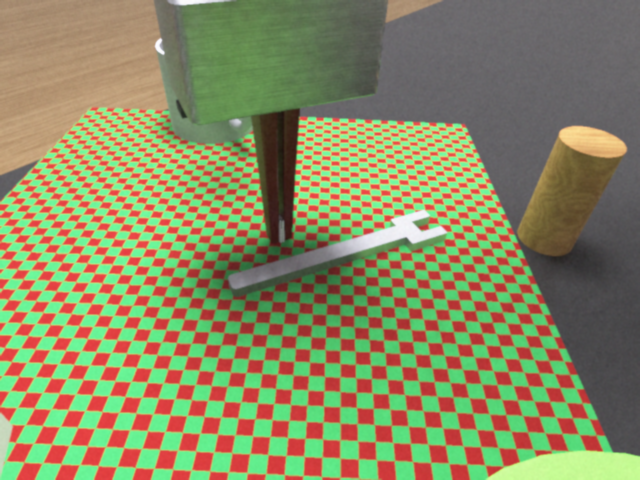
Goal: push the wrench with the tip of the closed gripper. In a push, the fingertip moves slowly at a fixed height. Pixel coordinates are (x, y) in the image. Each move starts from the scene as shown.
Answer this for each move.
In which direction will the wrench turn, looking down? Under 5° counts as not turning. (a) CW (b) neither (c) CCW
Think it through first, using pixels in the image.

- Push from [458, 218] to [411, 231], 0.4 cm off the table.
Center of mass: [350, 250]
Looking along the push, its line passes 0.2 cm right of the center of mass.
That leaves almost no lever to turn it.
Answer: b

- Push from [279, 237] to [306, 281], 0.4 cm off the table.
Center of mass: [350, 250]
Looking along the push, its line passes 4.3 cm right of the center of mass.
Pushing on the right turns it counterclockwise.
Answer: c

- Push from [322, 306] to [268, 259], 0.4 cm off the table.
Center of mass: [350, 250]
Looking along the push, its line passes 5.2 cm left of the center of mass.
Pushing on the left turns it clockwise.
Answer: a

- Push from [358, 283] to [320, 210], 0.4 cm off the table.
Center of mass: [350, 250]
Looking along the push, its line passes 0.7 cm left of the center of mass.
Pushing on the left turns it clockwise.
Answer: a

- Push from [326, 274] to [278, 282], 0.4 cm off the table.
Center of mass: [350, 250]
Looking along the push, its line passes 1.9 cm left of the center of mass.
The fingertip meets that side 80° from head-on, so it slides along it, and the force ends up near the center of mass.
Answer: b
